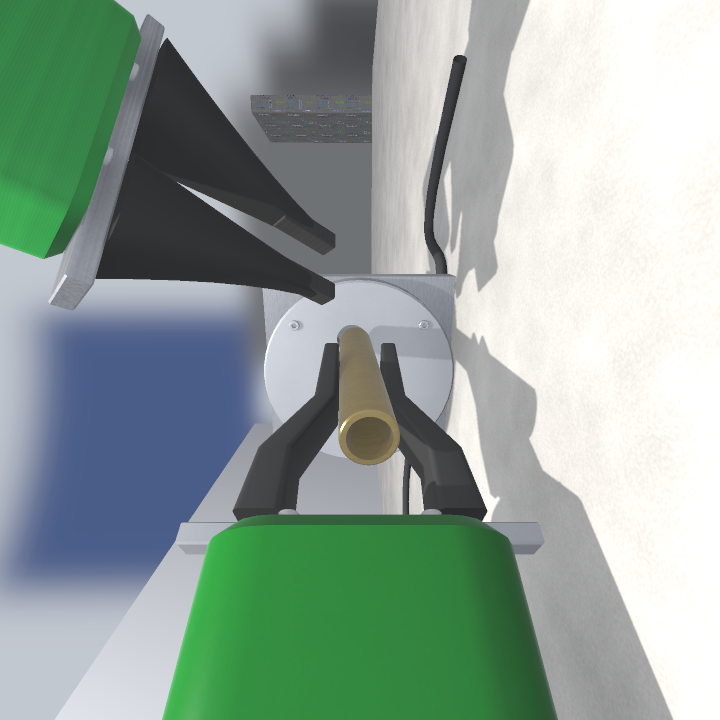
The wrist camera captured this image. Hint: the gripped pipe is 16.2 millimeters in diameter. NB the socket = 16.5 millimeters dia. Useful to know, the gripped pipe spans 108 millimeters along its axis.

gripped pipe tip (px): (355, 342)
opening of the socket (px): (352, 339)
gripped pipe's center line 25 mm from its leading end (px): (357, 355)
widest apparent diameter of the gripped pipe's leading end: 31 px
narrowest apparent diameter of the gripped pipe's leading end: 30 px
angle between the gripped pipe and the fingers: 30 deg
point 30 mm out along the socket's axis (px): (351, 355)
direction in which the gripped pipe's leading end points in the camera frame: [-0.05, -0.28, 0.96]

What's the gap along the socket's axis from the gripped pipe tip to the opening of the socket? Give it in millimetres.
Can't tell exactly when looking along the axis: probably 0 to 23 mm. A side view would settle it.
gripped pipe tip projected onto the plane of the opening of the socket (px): (355, 338)
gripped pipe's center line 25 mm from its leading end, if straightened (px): (355, 356)
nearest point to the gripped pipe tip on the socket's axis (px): (351, 343)

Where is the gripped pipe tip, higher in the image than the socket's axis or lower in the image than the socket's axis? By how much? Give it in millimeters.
0.7 mm higher

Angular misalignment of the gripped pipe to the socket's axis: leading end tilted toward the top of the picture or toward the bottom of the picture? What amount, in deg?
1 deg down

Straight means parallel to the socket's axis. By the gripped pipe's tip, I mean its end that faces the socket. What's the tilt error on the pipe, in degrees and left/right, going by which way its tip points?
2° left
